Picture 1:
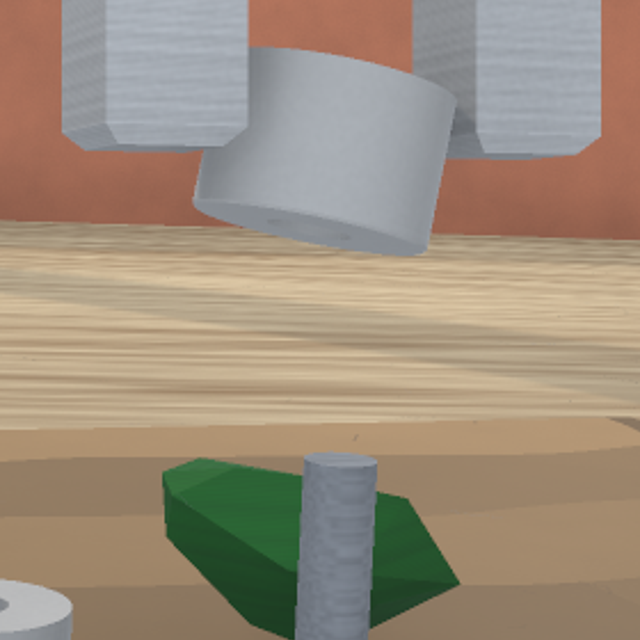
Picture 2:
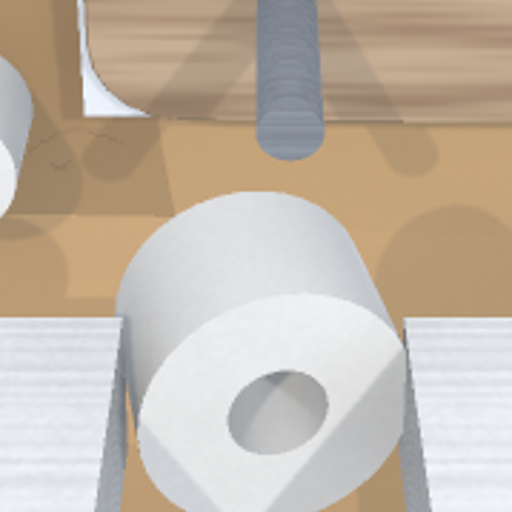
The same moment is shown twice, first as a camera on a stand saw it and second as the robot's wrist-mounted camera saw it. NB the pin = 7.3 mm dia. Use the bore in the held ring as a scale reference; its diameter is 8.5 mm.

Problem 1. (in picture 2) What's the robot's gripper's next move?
Swing the held ring's rear end 12.8° left and 7.4° away from the camera, pivoting on its leading end. Move the held ring 4.9 mm right and 0.6 mm toward the camera. Then guide it straight on.

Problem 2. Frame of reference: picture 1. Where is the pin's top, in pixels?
(340, 459)

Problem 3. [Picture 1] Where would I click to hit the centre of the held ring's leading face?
(308, 229)

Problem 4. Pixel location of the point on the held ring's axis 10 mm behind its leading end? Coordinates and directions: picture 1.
(329, 129)

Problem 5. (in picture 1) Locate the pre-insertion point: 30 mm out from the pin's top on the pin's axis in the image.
(356, 156)

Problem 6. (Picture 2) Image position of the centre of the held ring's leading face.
(240, 298)

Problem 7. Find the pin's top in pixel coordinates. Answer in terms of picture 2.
(290, 133)

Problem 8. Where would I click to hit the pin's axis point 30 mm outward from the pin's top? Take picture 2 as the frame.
(296, 354)

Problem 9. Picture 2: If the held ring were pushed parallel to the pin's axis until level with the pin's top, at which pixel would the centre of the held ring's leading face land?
(243, 138)

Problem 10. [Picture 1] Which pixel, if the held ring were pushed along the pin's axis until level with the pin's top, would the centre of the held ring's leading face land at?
(297, 462)
